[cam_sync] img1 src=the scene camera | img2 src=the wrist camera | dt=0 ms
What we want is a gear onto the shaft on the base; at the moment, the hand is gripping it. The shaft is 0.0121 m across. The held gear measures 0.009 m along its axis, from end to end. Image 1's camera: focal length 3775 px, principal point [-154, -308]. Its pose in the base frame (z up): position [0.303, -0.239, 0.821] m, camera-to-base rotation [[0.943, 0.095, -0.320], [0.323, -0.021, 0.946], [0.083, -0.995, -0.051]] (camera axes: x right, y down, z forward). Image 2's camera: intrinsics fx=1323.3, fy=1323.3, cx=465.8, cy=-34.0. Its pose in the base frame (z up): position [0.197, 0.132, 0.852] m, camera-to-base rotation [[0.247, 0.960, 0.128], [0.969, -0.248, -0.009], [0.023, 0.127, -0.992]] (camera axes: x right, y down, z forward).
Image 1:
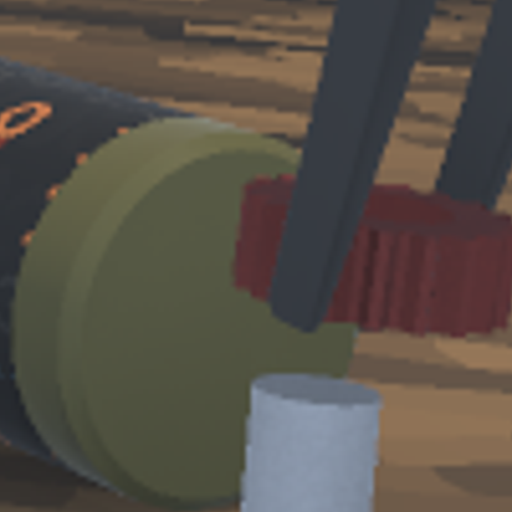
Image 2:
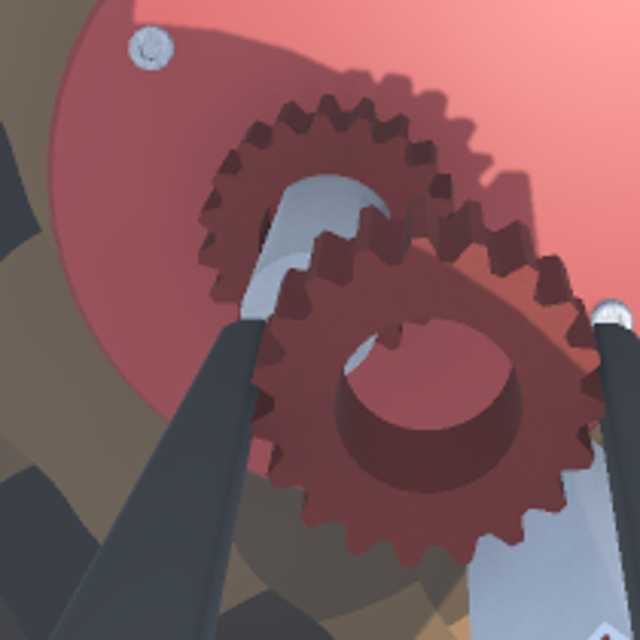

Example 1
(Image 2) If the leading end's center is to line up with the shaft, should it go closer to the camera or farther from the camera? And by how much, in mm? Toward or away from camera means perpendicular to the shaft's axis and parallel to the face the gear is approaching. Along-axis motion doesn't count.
1.4 mm farther
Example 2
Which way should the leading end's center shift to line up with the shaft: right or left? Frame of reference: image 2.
left
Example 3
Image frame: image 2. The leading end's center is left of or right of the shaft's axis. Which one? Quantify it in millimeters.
10.3 mm right
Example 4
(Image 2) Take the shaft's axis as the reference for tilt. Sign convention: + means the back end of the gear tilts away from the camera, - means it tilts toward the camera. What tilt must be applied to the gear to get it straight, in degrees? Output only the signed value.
-3
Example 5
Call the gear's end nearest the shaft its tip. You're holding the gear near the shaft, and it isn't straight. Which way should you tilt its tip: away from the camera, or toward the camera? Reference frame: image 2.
away
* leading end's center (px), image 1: [370, 300]
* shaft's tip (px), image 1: [316, 389]
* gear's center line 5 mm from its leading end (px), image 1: [377, 249]
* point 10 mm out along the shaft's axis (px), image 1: [326, 284]
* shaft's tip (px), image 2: [309, 318]
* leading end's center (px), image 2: [427, 350]
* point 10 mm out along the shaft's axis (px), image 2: [297, 367]
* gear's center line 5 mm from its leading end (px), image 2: [428, 379]
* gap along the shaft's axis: 7.1 mm
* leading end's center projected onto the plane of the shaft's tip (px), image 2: [428, 316]
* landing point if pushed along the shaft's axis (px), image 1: [363, 373]
